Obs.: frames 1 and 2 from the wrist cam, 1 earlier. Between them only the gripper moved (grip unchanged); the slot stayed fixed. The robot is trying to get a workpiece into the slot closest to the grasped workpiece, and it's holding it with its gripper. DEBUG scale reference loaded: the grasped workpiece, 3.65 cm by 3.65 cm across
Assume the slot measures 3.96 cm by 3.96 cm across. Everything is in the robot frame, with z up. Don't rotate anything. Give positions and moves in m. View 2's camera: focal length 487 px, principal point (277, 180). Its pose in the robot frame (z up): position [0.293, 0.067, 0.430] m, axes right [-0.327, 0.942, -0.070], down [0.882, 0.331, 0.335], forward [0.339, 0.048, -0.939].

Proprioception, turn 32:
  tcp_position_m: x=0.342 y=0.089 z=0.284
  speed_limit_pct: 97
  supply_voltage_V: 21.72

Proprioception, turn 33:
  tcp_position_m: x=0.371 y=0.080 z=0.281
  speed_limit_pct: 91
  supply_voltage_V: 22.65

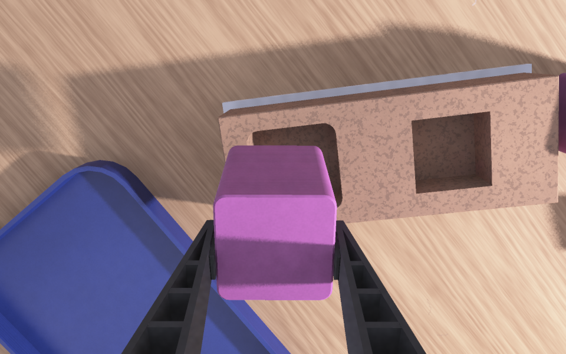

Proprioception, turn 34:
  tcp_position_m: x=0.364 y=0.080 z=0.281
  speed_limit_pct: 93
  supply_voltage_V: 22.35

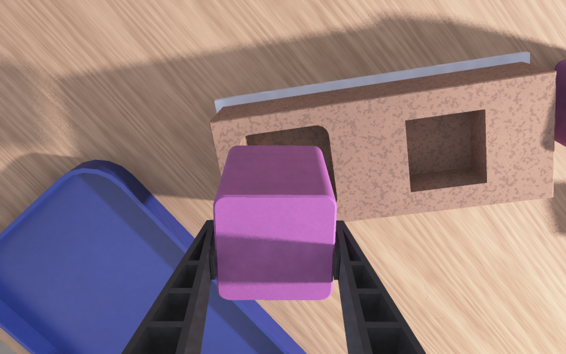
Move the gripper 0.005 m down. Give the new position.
x=0.364 y=0.080 z=0.276

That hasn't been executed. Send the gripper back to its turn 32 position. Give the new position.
x=0.342 y=0.089 z=0.284

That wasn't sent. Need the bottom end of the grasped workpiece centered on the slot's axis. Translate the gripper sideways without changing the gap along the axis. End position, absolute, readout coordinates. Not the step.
x=0.364 y=0.085 z=0.281
